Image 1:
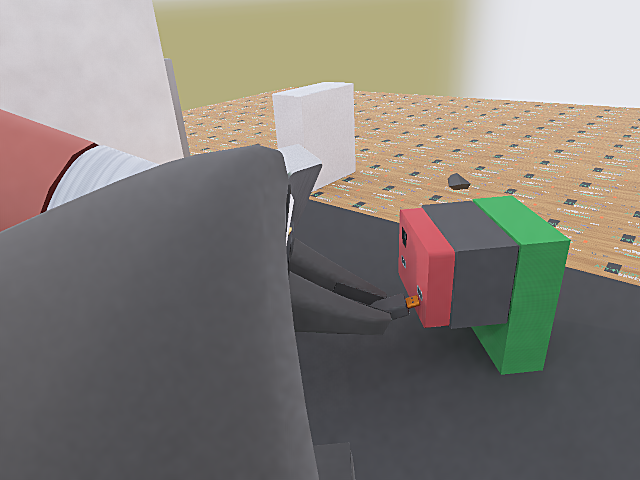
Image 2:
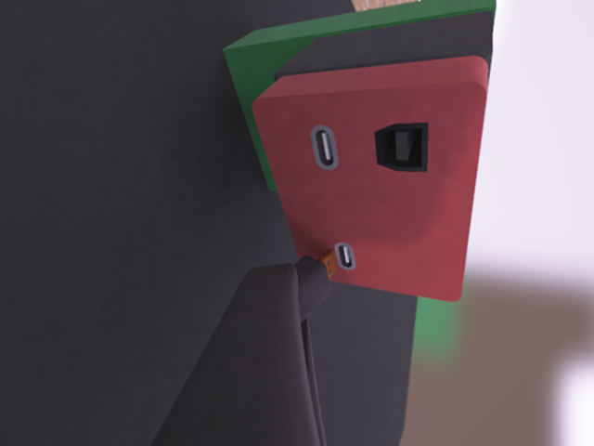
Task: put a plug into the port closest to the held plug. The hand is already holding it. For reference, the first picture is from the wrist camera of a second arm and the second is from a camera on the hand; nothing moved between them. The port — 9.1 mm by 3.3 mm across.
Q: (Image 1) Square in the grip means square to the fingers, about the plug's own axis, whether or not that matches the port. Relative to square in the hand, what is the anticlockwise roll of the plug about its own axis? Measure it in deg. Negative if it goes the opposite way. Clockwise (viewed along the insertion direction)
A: 0
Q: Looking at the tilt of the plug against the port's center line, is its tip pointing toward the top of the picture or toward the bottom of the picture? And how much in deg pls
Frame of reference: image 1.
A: up, 11 degrees
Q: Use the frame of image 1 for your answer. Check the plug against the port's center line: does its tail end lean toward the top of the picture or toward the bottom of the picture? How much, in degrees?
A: down, 11 degrees
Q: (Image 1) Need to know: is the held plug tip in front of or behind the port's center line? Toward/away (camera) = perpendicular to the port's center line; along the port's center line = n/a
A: behind
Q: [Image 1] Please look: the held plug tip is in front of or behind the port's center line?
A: behind
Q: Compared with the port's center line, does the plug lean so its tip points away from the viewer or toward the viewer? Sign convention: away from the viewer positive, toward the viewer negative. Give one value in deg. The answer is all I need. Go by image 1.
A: -15
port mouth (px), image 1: [419, 292]
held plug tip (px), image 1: [418, 300]
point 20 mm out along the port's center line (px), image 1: [383, 296]
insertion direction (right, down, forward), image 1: [0.99, -0.09, 0.04]
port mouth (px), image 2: [345, 256]
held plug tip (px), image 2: [332, 259]
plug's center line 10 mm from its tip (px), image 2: [311, 280]
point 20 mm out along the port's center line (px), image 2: [322, 314]
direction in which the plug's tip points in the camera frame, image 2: [0.66, -0.51, 0.55]
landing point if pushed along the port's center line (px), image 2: [333, 257]
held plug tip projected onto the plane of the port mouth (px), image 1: [420, 299]
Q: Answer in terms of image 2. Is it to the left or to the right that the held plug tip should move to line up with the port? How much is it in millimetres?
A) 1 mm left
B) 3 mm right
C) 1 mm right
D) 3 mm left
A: B
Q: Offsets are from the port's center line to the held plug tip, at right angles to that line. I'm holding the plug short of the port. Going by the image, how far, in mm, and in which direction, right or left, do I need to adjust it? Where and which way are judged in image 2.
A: 3 mm, right
